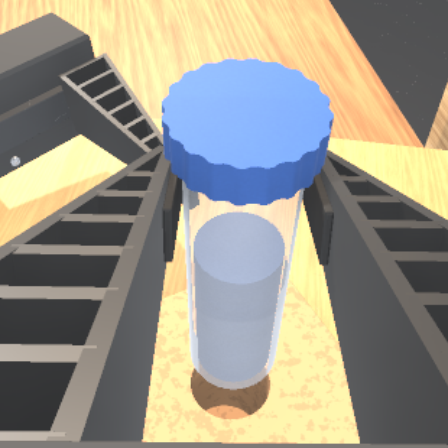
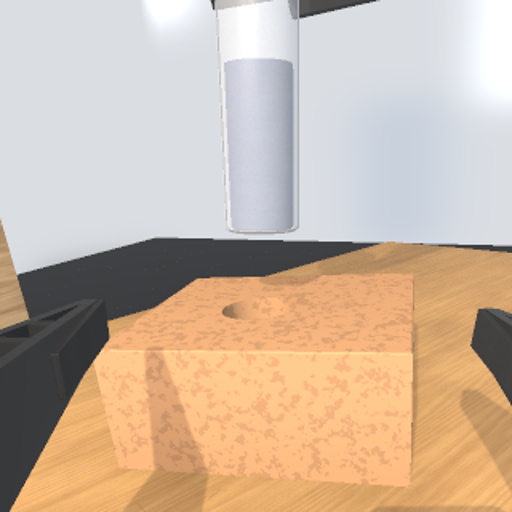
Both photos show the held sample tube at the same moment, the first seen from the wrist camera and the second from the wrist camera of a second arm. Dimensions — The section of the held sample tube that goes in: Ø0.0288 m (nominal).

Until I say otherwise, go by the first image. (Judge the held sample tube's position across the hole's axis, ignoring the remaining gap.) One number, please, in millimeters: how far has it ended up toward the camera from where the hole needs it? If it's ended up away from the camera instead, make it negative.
+5.8 mm
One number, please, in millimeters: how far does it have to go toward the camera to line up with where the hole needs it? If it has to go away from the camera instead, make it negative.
-5.8 mm
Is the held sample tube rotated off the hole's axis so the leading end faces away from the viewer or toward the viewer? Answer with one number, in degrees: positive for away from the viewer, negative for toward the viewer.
5
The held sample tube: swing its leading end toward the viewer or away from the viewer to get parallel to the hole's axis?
toward
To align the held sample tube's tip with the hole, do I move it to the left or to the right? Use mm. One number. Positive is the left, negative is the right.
-0.2
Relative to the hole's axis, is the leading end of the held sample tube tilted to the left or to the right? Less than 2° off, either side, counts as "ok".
ok
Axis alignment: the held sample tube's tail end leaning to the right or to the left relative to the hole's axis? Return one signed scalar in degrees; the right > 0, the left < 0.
-1
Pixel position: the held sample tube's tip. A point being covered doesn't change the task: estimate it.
x=233, y=350
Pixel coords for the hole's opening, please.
x=230, y=382
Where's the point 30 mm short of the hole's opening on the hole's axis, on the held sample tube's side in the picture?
x=235, y=337
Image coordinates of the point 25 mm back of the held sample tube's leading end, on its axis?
x=235, y=311
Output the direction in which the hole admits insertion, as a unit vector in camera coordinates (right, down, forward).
[-0.06, 0.70, 0.72]
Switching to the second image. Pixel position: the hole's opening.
x=258, y=307
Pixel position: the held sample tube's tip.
x=262, y=230
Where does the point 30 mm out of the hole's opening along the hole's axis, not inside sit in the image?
x=250, y=233
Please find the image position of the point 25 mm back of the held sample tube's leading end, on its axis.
x=260, y=162
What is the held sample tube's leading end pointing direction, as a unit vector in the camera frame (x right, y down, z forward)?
[0.01, 0.93, 0.37]
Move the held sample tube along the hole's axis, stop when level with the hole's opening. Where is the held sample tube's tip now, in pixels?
x=269, y=304
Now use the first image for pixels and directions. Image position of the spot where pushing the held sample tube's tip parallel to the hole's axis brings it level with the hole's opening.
x=228, y=396
